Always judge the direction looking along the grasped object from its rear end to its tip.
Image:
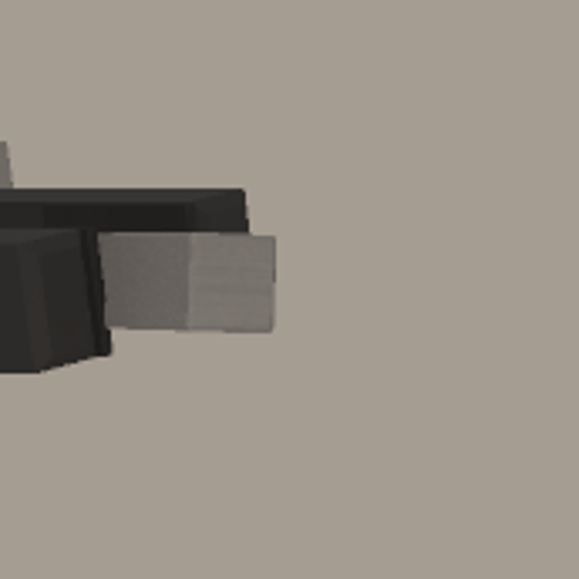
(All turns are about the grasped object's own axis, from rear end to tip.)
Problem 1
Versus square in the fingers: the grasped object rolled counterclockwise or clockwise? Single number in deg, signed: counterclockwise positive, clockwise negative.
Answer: 13
